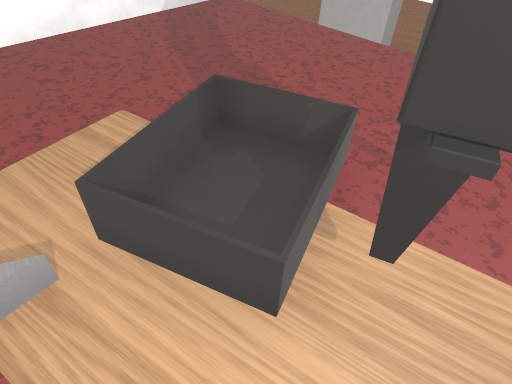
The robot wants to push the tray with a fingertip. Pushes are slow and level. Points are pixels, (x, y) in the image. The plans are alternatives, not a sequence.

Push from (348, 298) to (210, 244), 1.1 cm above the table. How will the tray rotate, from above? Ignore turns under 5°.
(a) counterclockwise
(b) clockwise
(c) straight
b

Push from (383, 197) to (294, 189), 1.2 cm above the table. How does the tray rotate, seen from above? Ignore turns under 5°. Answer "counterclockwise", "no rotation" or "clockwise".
no rotation

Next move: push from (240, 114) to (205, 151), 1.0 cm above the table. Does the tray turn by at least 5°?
Yes
